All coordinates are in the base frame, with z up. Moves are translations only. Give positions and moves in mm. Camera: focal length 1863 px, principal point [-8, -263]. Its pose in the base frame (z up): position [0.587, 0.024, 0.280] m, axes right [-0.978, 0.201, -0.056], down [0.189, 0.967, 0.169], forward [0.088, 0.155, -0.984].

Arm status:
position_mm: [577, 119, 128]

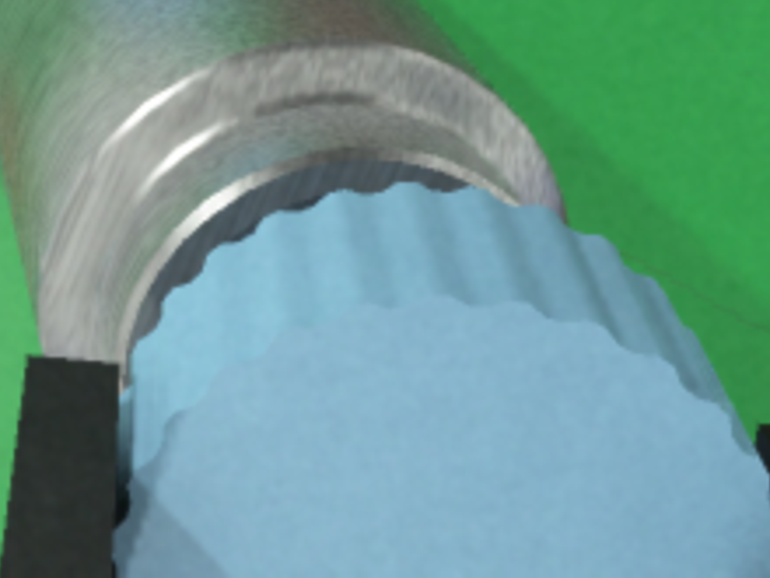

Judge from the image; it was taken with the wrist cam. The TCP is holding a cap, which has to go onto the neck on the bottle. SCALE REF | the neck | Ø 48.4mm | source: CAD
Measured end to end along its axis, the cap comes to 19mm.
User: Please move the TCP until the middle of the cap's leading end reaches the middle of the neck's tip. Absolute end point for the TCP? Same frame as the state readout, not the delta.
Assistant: [581, 121, 107]
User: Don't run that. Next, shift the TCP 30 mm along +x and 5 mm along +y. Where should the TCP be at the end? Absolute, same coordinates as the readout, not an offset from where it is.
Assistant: [607, 124, 128]
